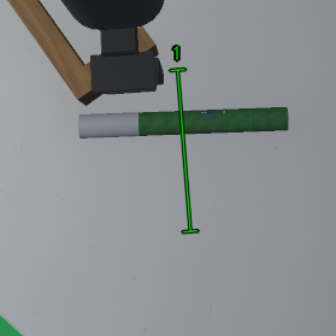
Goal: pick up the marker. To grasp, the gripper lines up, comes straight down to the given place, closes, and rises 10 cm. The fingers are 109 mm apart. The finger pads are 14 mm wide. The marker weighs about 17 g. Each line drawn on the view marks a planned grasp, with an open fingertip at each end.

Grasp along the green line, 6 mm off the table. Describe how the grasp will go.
It's held firmly, and lifts cleanly.
